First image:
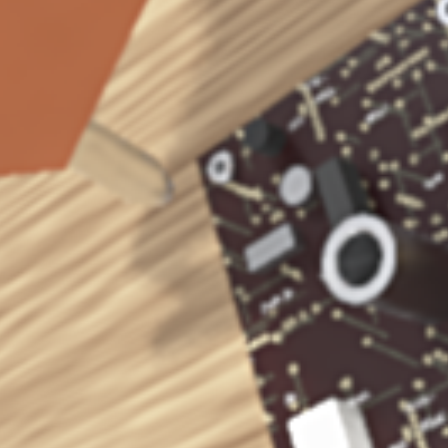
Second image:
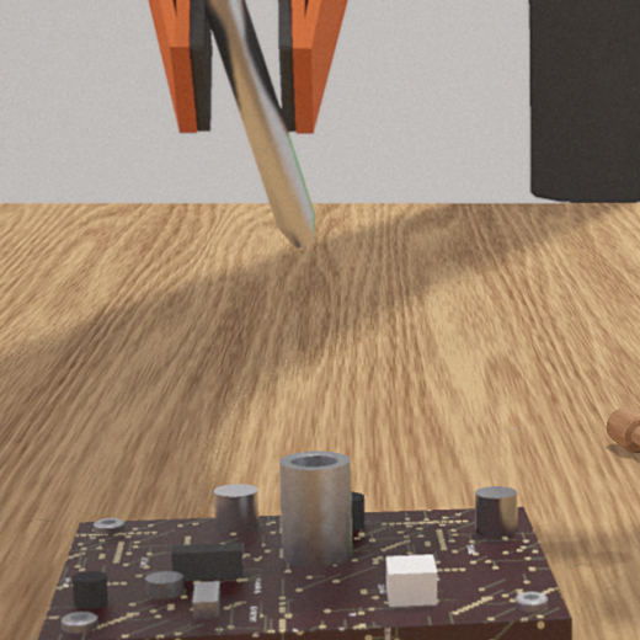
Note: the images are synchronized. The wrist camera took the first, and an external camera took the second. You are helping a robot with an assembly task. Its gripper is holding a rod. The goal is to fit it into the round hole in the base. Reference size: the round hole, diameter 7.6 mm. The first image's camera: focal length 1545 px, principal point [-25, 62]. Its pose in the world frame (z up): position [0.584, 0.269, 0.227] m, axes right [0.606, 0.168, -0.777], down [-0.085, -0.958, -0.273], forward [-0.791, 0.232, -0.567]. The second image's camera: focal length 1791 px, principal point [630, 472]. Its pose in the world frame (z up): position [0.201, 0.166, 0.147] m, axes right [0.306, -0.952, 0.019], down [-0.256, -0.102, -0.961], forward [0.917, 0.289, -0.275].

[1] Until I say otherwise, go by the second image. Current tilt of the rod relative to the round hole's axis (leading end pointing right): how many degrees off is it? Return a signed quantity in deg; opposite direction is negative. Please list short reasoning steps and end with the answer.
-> Leading end at [304, 244]
30 mm back along its center line: [242, 56]
If it were straight, that would be at [298, 48]
The difference has a component of 56.6 px left
At about 6.7 px/mm, that's 56.6 / 6.7 = 8.4 mm
Its tail end leans asin(8.4 / 30) = 16° that way, so its leading end points right
Final answer: 16
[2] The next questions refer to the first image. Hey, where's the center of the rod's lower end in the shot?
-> [165, 194]
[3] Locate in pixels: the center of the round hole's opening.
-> [358, 258]
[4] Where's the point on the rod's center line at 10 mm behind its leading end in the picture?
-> [100, 154]
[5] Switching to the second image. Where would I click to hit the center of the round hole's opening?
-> [314, 460]
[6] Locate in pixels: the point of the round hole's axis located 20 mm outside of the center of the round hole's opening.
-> [311, 339]
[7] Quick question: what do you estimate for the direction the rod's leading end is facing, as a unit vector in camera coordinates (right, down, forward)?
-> [0.26, 0.91, 0.31]
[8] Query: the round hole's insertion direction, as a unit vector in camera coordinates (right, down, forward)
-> [-0.02, 0.96, 0.27]
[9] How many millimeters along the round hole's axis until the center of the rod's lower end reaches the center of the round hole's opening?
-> 35.2 mm
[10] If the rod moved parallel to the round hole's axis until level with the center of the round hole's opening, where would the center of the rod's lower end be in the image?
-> [310, 460]
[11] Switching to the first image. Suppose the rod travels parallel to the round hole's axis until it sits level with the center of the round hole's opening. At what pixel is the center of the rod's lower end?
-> [356, 254]
